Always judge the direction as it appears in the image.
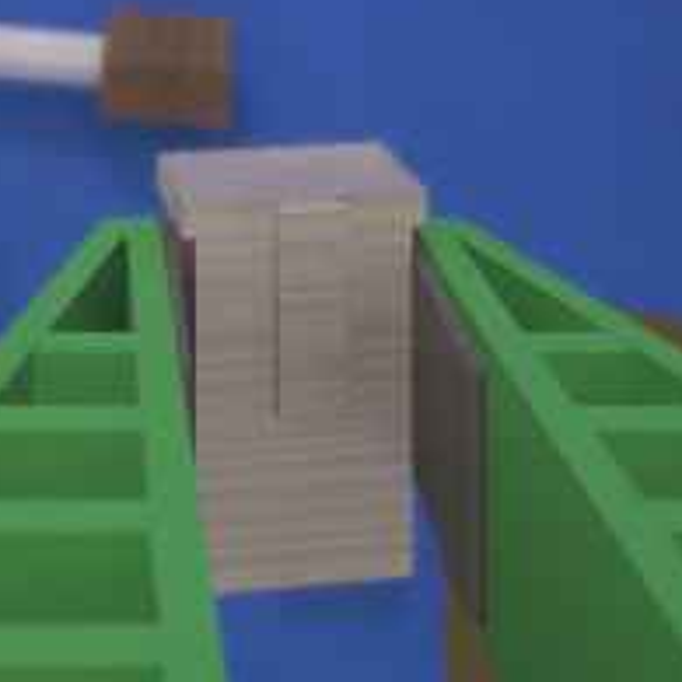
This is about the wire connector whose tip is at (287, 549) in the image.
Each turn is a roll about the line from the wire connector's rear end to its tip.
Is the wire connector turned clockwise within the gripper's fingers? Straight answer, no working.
No
